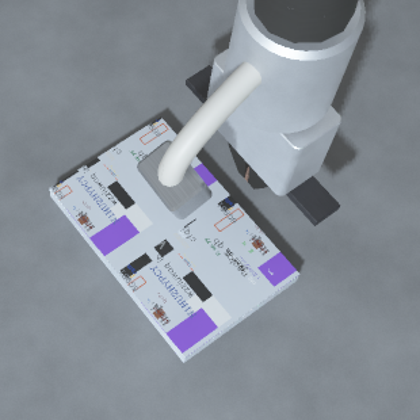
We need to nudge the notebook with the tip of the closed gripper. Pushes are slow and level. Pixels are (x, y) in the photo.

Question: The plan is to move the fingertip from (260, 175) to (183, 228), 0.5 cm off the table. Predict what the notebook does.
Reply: It slides along with almost no turn.
